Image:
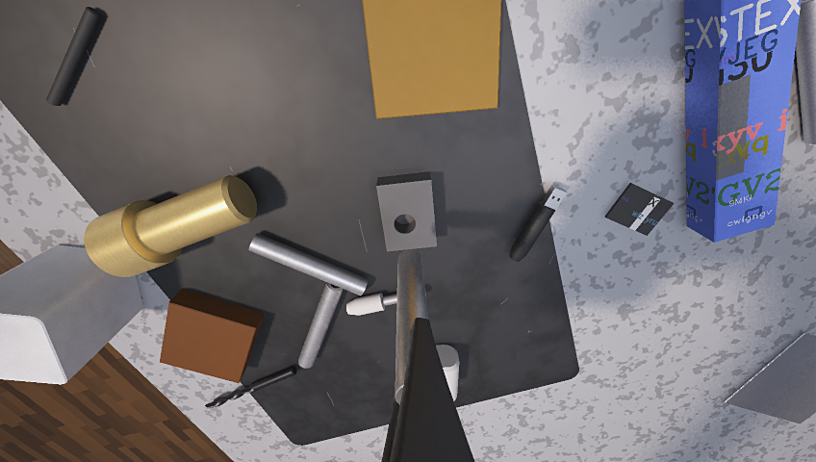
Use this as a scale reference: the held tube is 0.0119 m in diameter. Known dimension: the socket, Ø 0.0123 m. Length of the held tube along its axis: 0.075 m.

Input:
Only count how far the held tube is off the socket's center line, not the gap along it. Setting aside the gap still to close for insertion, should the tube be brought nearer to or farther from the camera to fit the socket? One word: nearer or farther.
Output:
nearer
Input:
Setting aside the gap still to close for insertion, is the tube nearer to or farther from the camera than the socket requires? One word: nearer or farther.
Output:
farther
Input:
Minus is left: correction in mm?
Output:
-2.0 mm
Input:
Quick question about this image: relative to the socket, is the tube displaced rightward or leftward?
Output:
It's displaced rightward.
